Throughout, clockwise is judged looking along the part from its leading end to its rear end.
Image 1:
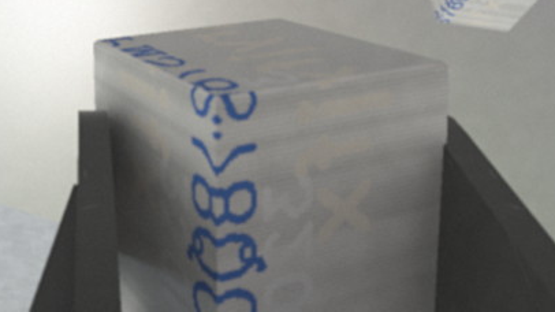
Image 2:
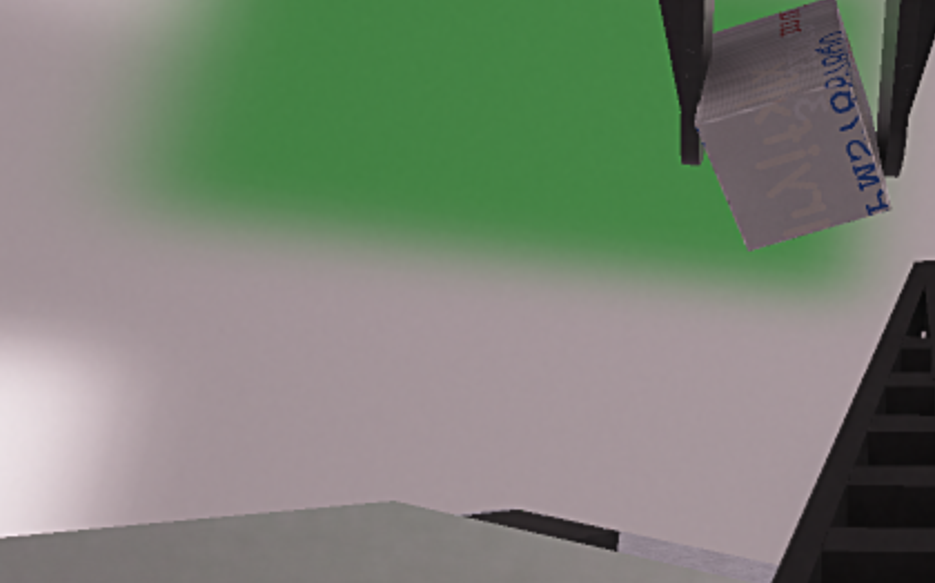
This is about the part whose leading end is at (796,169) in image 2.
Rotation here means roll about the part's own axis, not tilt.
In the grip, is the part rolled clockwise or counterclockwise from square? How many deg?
Counterclockwise, 22°
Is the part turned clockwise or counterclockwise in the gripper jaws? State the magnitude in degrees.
Counterclockwise, 22°
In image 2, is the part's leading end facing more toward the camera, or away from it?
Toward
